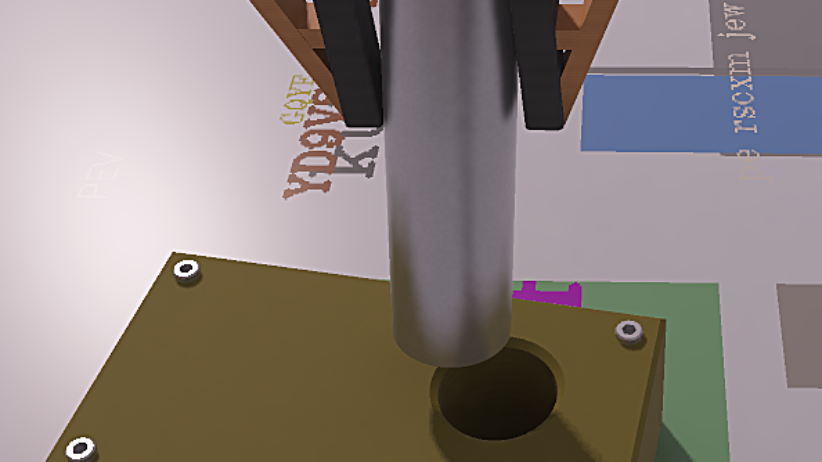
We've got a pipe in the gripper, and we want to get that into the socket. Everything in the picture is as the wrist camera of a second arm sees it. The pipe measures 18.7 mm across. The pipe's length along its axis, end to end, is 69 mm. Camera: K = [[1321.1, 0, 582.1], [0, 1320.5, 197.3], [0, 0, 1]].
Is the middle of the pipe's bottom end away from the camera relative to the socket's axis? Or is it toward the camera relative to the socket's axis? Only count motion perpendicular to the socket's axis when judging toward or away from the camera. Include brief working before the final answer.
Leading end at (452, 327), socket at (497, 387)
Gap along the axis ≈ 9.3 mm
Pushed straight in, it lands at (456, 365)
Its miss has a component of 25.9 px away from the camera
Scale that way ≈ 4.76 px/mm
Offset = 25.9 / 4.76 = 5.4 mm
Final answer: away
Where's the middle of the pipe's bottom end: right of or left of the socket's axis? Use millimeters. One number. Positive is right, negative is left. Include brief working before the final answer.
Leading end at (452, 327), socket at (497, 387)
Gap along the axis ≈ 9.3 mm
Pushed straight in, it lands at (456, 365)
Its miss has a component of 38.5 px left
Scale that way ≈ 6.23 px/mm
Offset = 38.5 / 6.23 = 6.2 mm
Final answer: -6.2
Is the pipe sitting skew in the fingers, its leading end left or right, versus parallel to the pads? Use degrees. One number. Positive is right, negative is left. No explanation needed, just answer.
-5
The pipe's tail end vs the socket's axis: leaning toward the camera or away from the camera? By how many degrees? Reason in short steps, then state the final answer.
If it were straight, the pipe would be seen about 43° from end-on
It's seen about 49° from end-on
Its tail end leans 49 - 43 = 6° away from the camera, so its leading end points toward the camera
Final answer: away, 6°
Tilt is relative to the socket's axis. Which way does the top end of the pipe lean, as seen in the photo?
Right
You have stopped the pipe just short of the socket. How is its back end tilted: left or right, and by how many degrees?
Right, 5°
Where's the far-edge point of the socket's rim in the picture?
(492, 342)
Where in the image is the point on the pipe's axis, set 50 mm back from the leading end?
(450, 48)
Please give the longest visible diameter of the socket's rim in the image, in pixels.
120 px
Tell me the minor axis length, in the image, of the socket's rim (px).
92 px
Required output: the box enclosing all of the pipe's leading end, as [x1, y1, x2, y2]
[392, 289, 510, 367]
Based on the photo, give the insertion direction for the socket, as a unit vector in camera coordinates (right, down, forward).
[0.01, 0.74, 0.67]
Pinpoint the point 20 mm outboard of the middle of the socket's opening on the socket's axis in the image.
(490, 301)
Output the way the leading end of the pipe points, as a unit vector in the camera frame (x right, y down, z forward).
[-0.05, 0.81, 0.58]
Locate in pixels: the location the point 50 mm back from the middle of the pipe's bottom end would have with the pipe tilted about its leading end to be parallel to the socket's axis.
(422, 72)
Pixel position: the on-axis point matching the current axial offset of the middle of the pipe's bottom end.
(494, 348)
